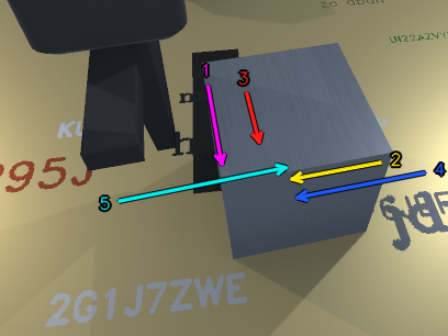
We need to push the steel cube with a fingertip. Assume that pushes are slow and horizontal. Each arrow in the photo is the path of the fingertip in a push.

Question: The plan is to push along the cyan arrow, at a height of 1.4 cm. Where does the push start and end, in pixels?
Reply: From [119, 201] to [285, 167]

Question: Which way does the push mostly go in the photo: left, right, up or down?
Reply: right

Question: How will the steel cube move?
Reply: It slides along with almost no turn.
